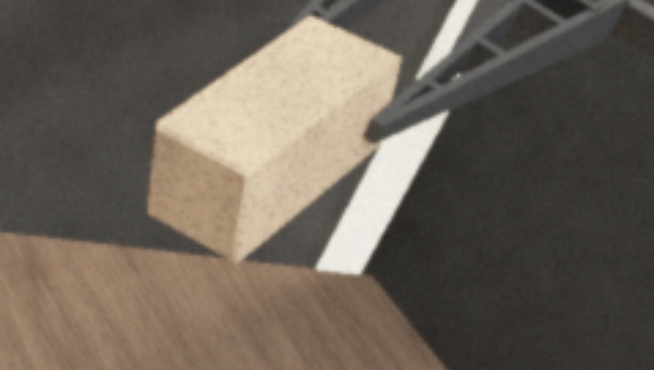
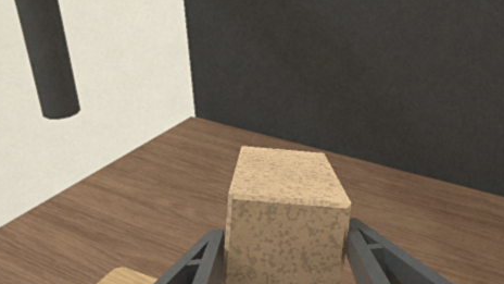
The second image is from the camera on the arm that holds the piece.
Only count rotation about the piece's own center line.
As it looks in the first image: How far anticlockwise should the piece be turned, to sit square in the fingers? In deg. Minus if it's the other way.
-10
